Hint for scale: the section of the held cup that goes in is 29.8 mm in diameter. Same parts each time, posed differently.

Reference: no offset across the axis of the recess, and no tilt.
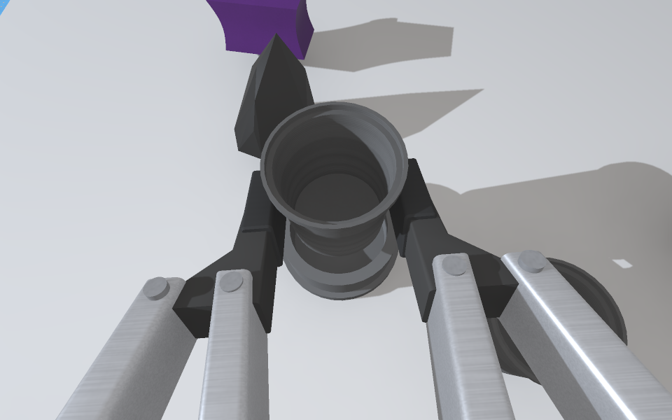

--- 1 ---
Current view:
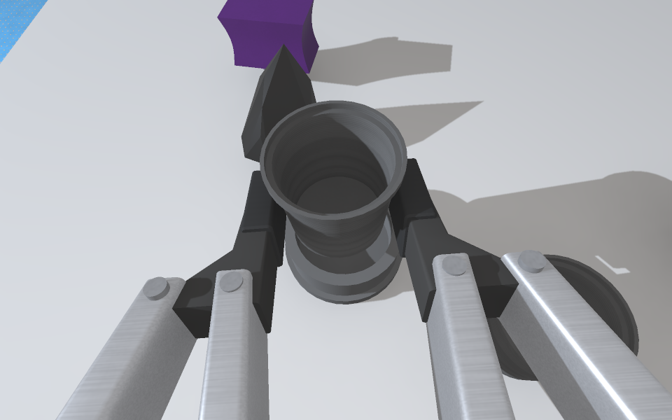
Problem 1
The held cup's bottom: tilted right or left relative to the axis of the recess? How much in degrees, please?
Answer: 0°
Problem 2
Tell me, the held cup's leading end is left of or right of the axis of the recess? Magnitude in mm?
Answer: Left, 1.5 mm

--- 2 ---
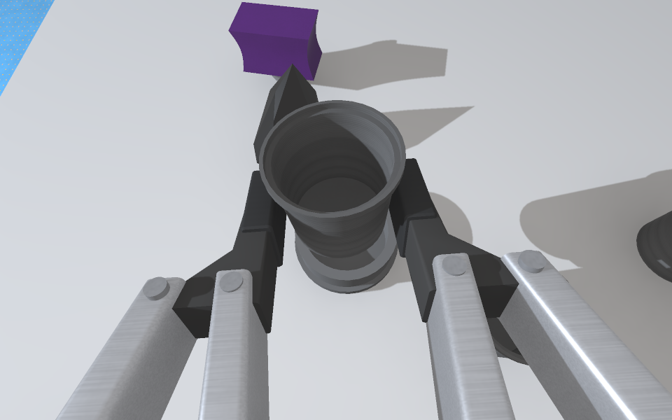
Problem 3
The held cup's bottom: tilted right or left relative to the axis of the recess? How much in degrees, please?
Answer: Right, 2°
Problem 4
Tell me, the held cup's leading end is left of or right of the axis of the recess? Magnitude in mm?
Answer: Left, 2.3 mm

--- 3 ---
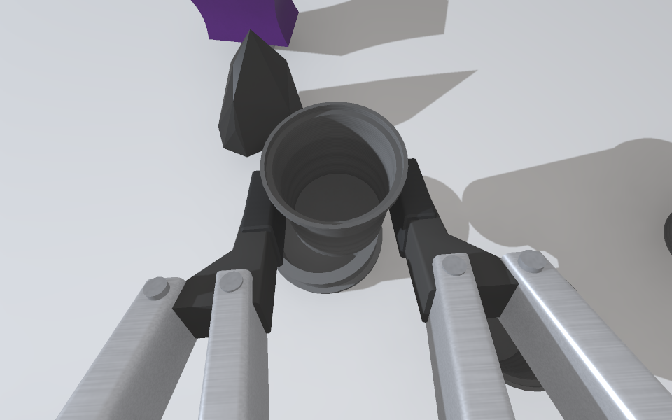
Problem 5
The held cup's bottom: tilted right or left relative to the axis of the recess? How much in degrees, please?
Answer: Left, 5°
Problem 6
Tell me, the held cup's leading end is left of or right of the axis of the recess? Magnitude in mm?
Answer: Right, 7.1 mm

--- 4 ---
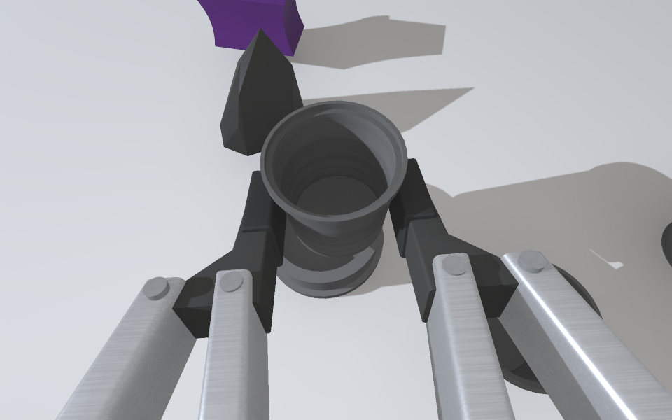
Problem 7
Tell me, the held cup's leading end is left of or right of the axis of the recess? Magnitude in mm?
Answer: Right, 6.0 mm

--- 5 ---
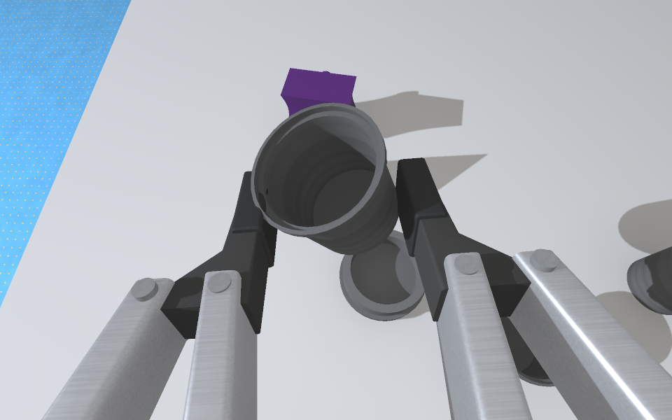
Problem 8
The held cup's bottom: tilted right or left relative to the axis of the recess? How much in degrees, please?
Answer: Right, 19°
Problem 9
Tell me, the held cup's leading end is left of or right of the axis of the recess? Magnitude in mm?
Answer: Left, 16.8 mm

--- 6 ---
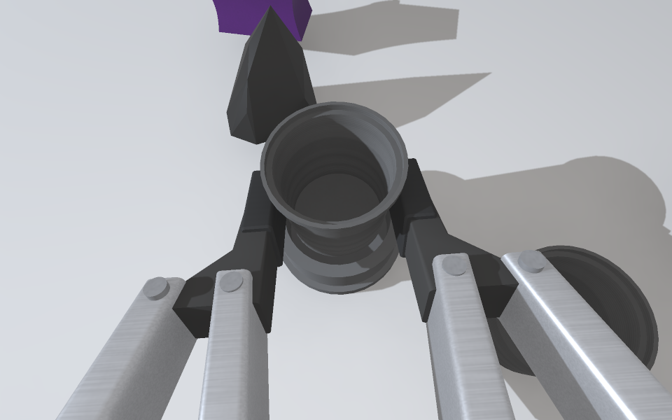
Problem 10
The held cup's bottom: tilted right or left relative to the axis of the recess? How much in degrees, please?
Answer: 0°

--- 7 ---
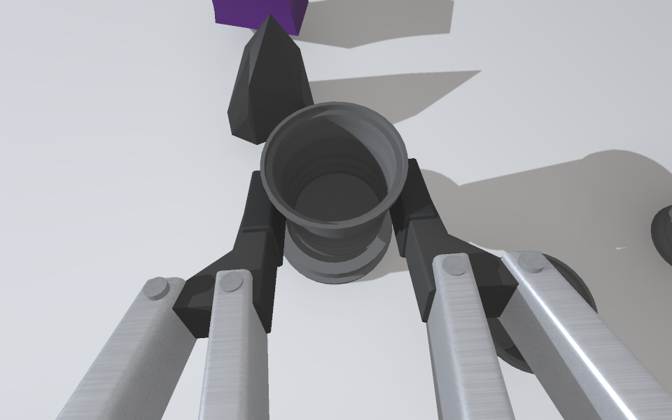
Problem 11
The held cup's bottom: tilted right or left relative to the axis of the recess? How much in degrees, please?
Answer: Right, 2°
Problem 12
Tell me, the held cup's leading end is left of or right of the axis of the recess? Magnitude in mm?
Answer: Right, 1.3 mm
